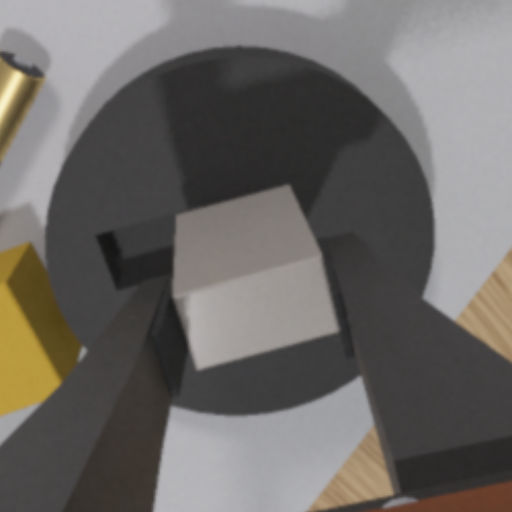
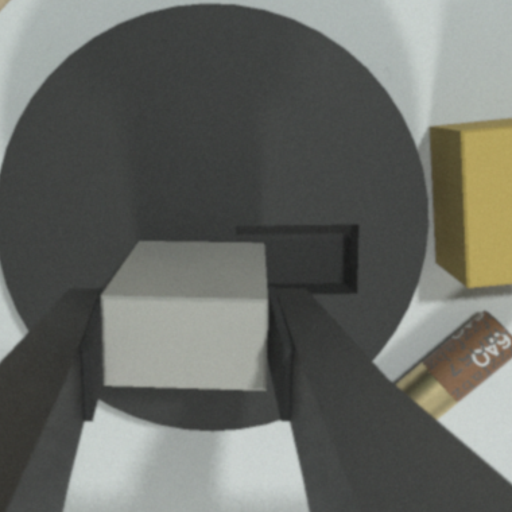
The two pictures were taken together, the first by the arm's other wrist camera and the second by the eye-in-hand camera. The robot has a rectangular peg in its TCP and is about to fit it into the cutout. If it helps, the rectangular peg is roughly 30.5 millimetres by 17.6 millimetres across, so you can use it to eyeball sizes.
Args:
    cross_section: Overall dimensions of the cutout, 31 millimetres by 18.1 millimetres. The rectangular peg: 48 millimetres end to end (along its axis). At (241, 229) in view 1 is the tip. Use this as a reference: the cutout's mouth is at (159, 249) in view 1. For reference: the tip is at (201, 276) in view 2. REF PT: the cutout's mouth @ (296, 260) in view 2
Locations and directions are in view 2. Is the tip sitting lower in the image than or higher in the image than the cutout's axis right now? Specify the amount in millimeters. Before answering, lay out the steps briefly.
Tip at (201, 276), cutout at (296, 260)
Gap along the axis ≈ 7.5 mm
Pushed straight in, it lands at (202, 269)
Its miss has a component of 10.3 px toward the bottom of the picture
Scale that way ≈ 3.82 px/mm
Offset = 10.3 / 3.82 = 2.7 mm
Answer: Lower, 2.7 mm

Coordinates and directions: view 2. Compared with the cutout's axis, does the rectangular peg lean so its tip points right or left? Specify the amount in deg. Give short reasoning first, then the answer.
Tip at (201, 276)
30 mm back along its center line: (191, 313)
If it were straight, that would be at (197, 310)
The difference has a component of 5.9 px left
At about 4.82 px/mm, that's 5.9 / 4.82 = 1.2 mm
Its back end leans asin(1.2 / 30) = 2° that way, so its tip points right
Answer: Right, 2°

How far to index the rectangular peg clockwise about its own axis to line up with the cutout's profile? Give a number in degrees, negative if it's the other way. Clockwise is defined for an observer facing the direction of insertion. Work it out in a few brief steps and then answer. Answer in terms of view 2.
Across its tip, its midline runs from (142, 275) to (261, 277)
Matched to the cutout, that would run from (142, 276) to (261, 276)
So it's rolled about 1° clockwise
Answer: -1
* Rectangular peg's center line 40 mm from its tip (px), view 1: (254, 296)
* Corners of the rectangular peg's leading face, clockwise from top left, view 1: (179, 215), (287, 186), (301, 242), (196, 271)
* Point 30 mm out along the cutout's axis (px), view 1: (150, 301)
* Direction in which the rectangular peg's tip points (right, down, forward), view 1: [-0.10, -0.32, 0.94]
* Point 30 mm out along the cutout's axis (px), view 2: (310, 289)
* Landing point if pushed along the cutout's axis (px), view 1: (240, 219)

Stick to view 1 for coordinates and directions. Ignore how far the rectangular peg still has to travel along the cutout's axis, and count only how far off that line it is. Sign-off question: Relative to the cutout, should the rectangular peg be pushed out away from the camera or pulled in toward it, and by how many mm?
Out away from the camera, 10.0 mm

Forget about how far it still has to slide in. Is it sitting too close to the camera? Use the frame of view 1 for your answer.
Yes
